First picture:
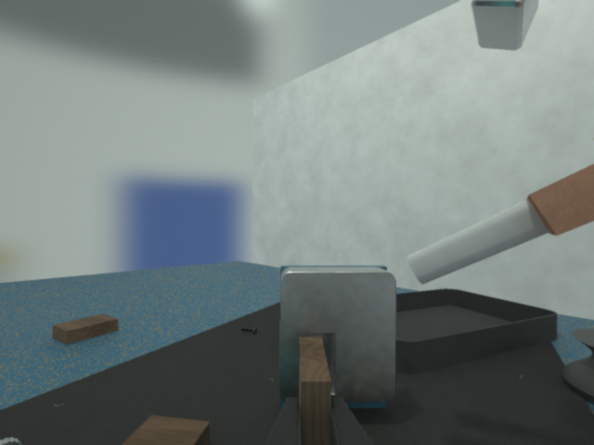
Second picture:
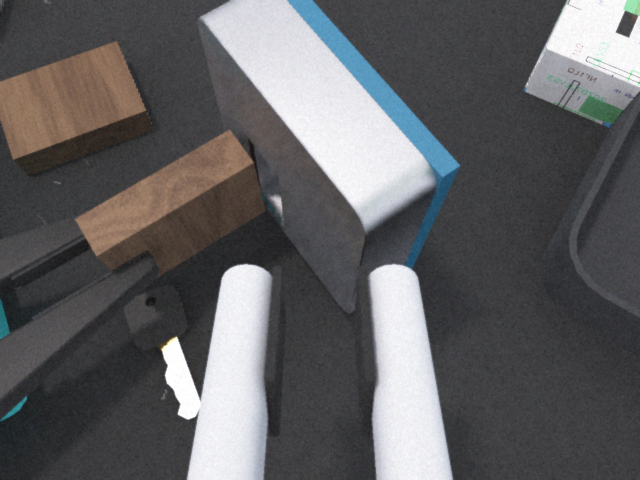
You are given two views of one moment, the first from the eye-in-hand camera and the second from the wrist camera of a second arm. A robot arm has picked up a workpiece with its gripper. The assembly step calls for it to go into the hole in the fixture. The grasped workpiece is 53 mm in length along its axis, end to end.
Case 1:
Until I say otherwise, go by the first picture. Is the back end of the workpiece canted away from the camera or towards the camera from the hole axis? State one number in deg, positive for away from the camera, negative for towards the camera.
+1.0
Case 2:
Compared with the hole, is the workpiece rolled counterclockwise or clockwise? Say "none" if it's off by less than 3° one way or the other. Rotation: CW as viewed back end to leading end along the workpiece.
none
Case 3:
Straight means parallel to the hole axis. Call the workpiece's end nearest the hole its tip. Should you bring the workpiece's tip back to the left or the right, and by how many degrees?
The left, 1.9°
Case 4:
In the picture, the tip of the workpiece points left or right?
right
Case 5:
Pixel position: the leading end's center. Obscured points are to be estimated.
[310, 366]
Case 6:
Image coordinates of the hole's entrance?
[322, 363]
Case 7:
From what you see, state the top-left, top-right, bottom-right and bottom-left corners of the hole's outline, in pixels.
[310, 334], [334, 334], [333, 393], [310, 393]
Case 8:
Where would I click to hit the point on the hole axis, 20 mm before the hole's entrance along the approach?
[326, 379]
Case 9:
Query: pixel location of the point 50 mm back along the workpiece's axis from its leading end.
[315, 416]
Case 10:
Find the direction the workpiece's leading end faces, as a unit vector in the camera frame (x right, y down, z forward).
[0.00, -0.02, 1.00]
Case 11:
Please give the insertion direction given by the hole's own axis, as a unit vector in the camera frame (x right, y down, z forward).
[-0.03, 0.00, 1.00]
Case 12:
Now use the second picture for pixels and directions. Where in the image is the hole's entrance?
[267, 186]
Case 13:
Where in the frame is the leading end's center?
[248, 173]
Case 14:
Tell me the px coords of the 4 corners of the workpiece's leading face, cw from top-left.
[229, 129], [253, 162], [265, 210], [244, 181]
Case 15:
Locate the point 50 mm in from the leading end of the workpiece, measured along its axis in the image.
[116, 252]
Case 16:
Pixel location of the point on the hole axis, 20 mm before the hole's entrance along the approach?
[216, 218]
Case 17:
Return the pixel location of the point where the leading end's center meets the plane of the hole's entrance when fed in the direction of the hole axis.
[254, 169]
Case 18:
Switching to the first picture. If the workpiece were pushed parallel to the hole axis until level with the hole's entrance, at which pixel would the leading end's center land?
[310, 364]
